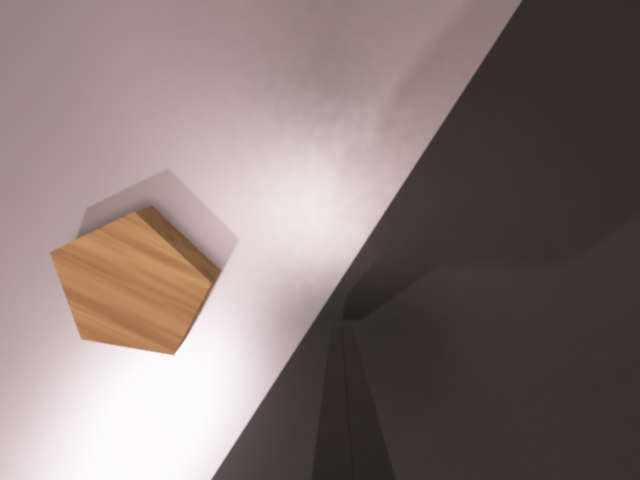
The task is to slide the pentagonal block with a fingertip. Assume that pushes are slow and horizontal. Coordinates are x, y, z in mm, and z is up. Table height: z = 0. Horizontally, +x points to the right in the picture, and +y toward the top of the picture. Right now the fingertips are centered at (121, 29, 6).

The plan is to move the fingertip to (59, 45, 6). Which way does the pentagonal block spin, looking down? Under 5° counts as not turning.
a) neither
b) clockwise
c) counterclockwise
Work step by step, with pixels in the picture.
The push goes from (341, 333) to (183, 295).
In the picture, it goes mostly left.
The center of mass is at (139, 284).
The push's line passes through the center of mass.
Pushing left, through the center of mass, slides it with almost no turn.
Answer: a

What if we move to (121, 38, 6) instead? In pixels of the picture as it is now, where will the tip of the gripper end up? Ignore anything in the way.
(341, 312)

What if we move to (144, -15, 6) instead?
(392, 420)

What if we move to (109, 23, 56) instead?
(306, 460)
